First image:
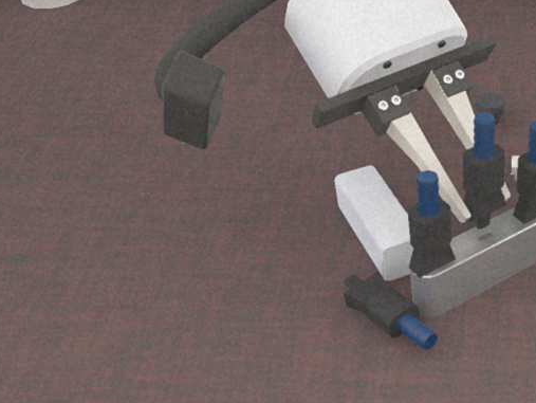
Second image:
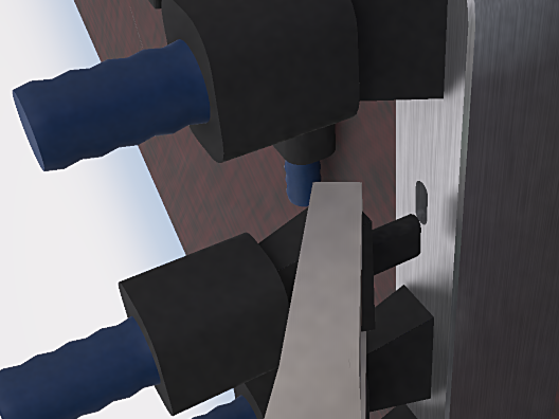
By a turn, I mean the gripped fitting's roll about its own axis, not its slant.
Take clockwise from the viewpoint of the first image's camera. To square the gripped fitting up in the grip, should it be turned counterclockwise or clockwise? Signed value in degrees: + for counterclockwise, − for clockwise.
0

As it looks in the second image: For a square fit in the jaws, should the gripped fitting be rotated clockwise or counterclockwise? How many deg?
0°

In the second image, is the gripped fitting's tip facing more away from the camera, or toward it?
away

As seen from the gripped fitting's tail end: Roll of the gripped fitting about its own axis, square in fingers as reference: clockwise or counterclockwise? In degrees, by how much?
0°
